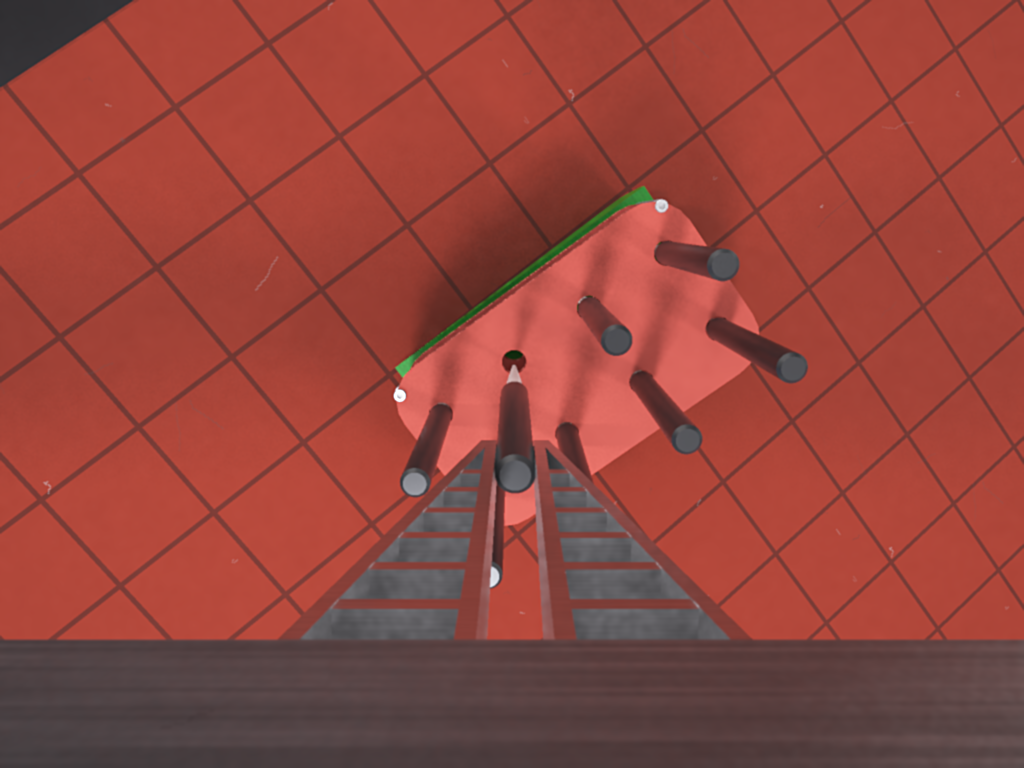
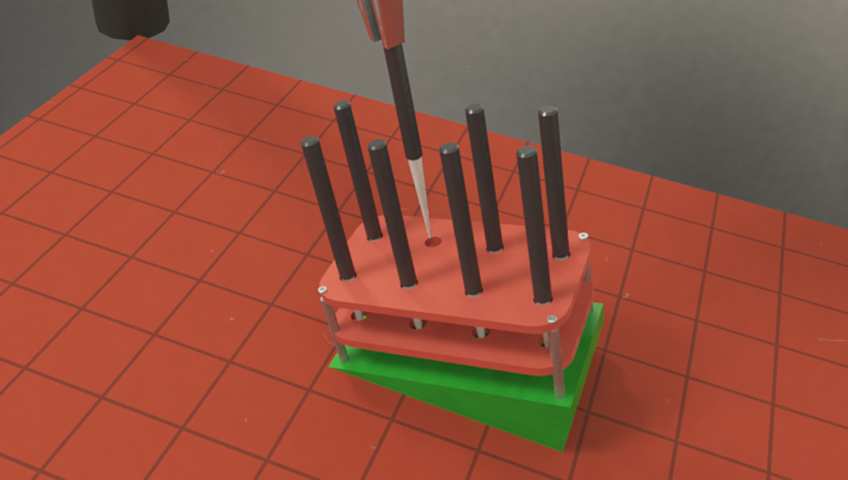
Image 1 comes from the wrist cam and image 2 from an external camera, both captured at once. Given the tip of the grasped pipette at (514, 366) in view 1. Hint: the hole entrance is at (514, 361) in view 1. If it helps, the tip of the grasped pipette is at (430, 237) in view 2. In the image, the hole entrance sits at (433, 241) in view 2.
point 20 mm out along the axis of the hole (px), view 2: (426, 210)
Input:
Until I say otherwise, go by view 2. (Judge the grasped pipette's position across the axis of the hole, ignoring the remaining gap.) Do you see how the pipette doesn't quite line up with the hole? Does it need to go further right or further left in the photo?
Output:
It needs to go further right.
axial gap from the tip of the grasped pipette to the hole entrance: 3.7 mm
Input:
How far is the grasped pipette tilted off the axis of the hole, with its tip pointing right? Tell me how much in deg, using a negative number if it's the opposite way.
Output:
0
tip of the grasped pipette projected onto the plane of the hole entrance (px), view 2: (431, 242)
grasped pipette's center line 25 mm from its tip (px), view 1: (514, 379)
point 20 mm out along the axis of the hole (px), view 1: (514, 372)
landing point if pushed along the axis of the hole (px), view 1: (514, 364)
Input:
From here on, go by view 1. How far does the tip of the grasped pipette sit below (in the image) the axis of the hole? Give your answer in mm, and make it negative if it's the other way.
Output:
1.1
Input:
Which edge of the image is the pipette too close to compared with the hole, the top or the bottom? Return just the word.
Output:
bottom
